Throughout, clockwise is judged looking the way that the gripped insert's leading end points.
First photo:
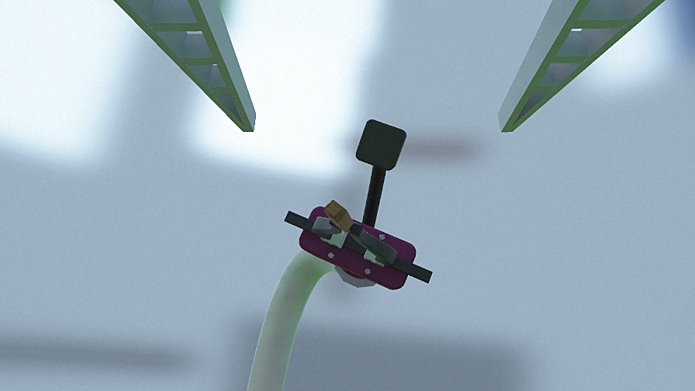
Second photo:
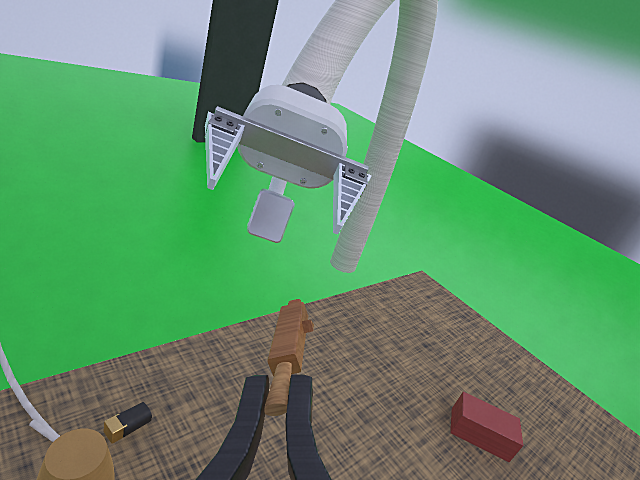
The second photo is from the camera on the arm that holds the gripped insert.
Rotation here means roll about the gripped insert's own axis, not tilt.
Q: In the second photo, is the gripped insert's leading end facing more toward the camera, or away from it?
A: away
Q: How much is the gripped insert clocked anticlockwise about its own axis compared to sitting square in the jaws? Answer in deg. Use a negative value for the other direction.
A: 15
